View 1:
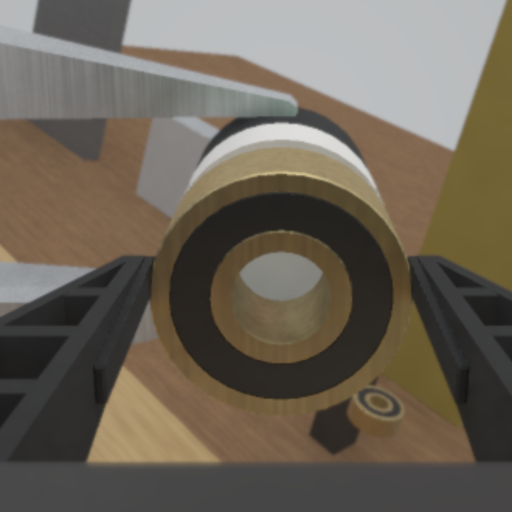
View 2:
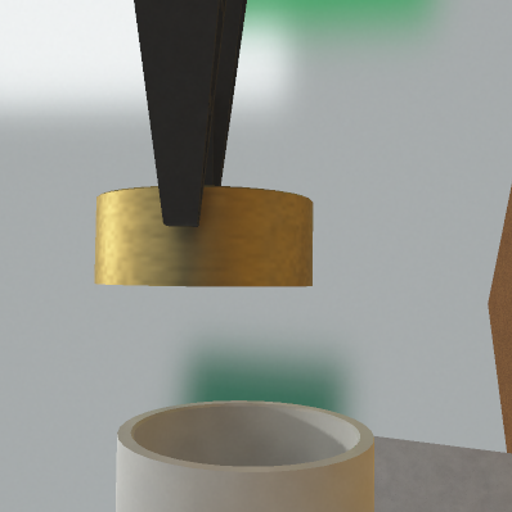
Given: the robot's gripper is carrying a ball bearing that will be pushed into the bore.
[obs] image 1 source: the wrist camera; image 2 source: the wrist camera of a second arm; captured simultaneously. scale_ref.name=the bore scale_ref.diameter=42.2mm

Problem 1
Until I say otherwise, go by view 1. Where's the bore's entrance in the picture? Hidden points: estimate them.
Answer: [281, 246]
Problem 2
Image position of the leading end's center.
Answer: [281, 259]
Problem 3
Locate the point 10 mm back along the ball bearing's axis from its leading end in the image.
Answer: [281, 283]
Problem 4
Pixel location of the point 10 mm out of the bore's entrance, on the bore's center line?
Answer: [281, 264]
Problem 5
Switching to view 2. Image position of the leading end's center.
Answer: [204, 284]
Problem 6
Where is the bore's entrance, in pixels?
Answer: [245, 428]
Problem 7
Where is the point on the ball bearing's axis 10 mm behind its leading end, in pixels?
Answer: [205, 233]
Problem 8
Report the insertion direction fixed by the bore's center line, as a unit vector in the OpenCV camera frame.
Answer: [-0.01, 1.00, -0.05]
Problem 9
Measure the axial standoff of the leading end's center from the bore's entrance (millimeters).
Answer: 27.6 mm
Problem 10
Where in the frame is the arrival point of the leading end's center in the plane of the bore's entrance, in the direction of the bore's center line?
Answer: [202, 428]
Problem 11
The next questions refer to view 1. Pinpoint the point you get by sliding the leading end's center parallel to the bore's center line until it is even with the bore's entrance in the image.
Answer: [281, 211]
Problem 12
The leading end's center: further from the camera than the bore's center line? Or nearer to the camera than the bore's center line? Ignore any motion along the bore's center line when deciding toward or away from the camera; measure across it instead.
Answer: Nearer
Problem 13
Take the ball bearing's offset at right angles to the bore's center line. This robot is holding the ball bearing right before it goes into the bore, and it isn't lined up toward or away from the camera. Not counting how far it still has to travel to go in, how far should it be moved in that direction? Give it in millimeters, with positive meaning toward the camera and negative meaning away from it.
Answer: -8.2 mm
